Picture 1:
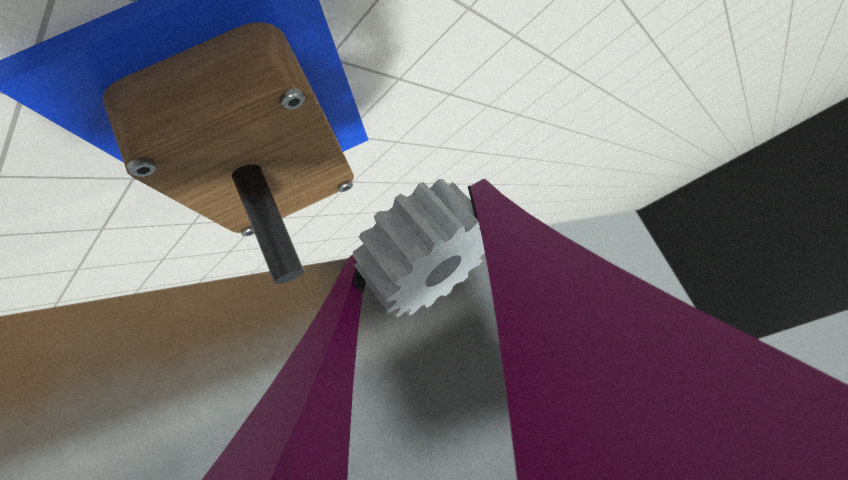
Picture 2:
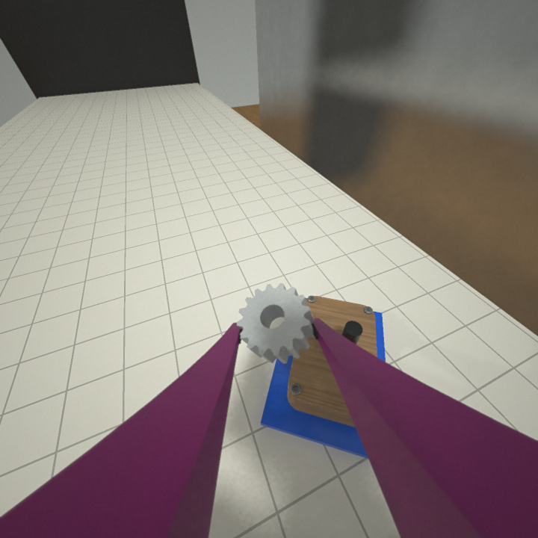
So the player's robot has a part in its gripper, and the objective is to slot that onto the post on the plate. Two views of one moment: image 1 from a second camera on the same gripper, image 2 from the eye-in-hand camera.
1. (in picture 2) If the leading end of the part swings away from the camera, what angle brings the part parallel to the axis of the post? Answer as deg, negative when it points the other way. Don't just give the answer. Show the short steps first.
Leading end at [280, 327]
10 mm back along its center line: [275, 321]
If it were straight, that would be at [280, 317]
The difference has a component of 4.2 px nearer to the camera
At about 1.71 px/mm, that's 4.2 / 1.71 = 2.5 mm
Its tail end leans asin(2.5 / 10) = 14° that way, so its leading end points further from the camera
So: -14
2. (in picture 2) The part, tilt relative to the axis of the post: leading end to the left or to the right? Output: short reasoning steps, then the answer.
Leading end at [280, 327]
10 mm back along its center line: [275, 321]
If it were straight, that would be at [280, 317]
The difference has a component of 3.6 px to the left
At about 1.93 px/mm, that's 3.6 / 1.93 = 1.9 mm
Its tail end leans asin(1.9 / 10) = 11° that way, so its leading end points to the right
So: Right
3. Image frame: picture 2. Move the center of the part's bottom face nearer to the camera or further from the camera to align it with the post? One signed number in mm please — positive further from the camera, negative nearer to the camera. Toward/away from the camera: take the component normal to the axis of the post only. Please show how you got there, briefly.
Picture 2: leading end at [280, 327], post at [353, 328]
Picture 1: leading end at [408, 229], post at [289, 277]
Let g be the gap along the axis, d the offset away from picture 2's camera, and s the offset to the right in picture 2
s ≈ -38.5 mm
In picture 2 it looks -17.5 mm out along the axis: 0.57 g + 0.8 d + 0.19 s = -17.5
In picture 1 it looks -0.1 mm out along the axis: 0.97 g + 0.26 d + 0.04 s = -0.1
Solving: g = 6.1 mm, d = -17.0 mm
So: 17.0
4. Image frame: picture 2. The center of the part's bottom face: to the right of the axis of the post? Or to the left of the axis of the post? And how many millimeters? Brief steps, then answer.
Leading end at [280, 327], post at [353, 328]
Gap along the axis ≈ 5.9 mm
Pushed straight on, it lands at [280, 333]
Its miss has a component of 70.3 px to the left
Scale that way ≈ 1.83 px/mm
Offset = 70.3 / 1.83 = 38.4 mm
So: Left, 38.4 mm
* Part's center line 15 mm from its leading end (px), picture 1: [439, 266]
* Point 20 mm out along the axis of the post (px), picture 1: [313, 335]
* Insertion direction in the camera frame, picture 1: [-0.43, -0.88, 0.22]
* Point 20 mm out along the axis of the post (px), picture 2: [363, 307]
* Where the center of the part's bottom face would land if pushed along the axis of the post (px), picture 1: [399, 211]
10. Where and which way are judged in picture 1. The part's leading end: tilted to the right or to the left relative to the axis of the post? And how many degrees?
Left, 11°
